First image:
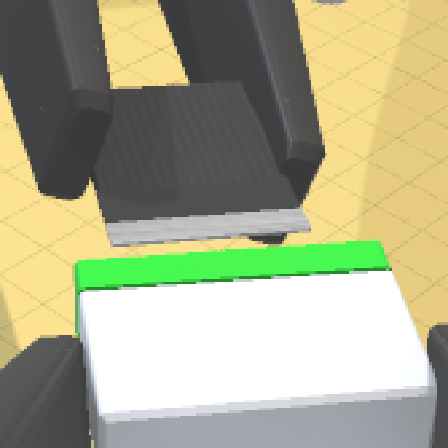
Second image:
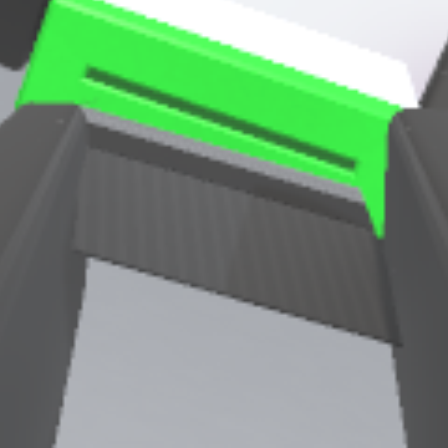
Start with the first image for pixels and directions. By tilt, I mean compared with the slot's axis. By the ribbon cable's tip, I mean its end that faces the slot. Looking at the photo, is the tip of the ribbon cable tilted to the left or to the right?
To the right.

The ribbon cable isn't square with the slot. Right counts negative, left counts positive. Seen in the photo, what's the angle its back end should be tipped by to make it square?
-4°

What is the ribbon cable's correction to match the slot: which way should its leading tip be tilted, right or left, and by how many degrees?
Left, 4 degrees
